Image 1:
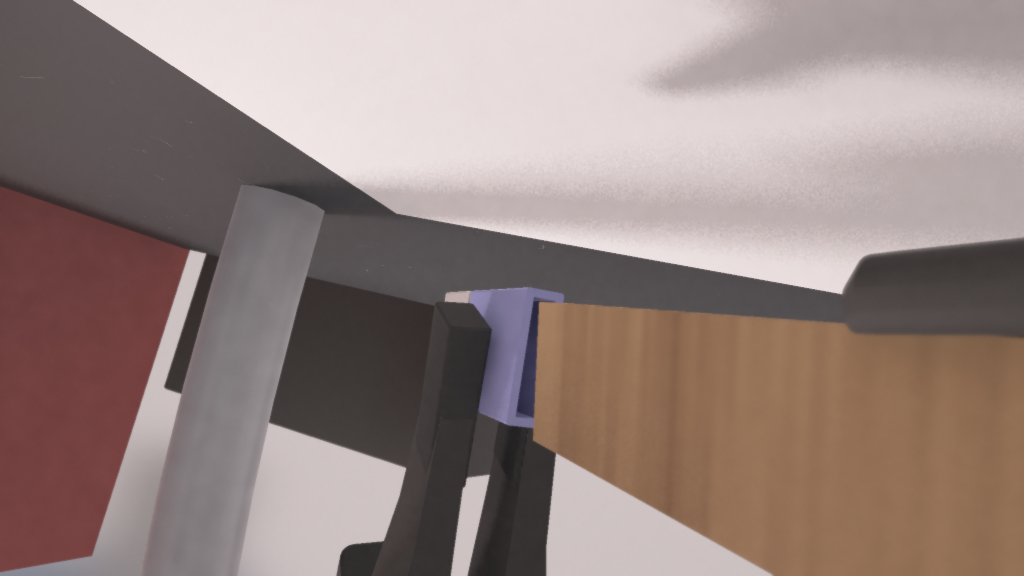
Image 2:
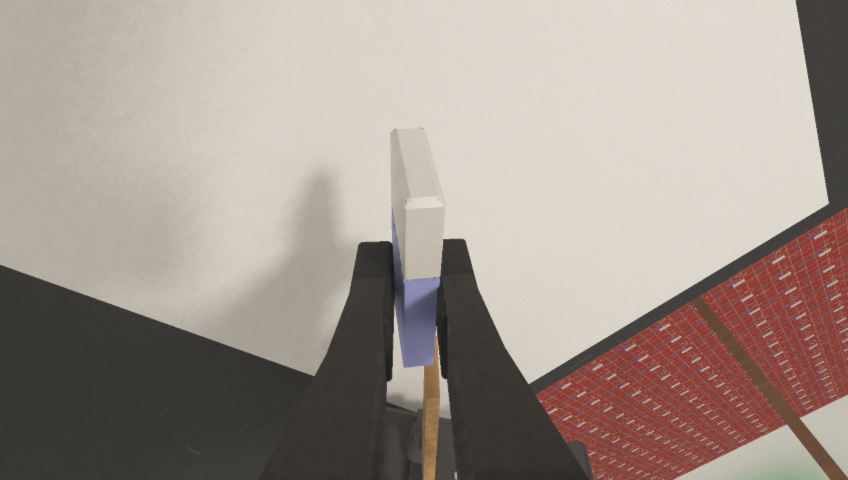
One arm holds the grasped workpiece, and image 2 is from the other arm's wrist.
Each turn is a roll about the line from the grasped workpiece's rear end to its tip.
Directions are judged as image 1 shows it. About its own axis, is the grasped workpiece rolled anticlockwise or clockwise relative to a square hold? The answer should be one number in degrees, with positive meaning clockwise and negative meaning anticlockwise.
9

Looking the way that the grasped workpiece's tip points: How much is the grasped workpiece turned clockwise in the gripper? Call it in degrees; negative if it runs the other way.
9
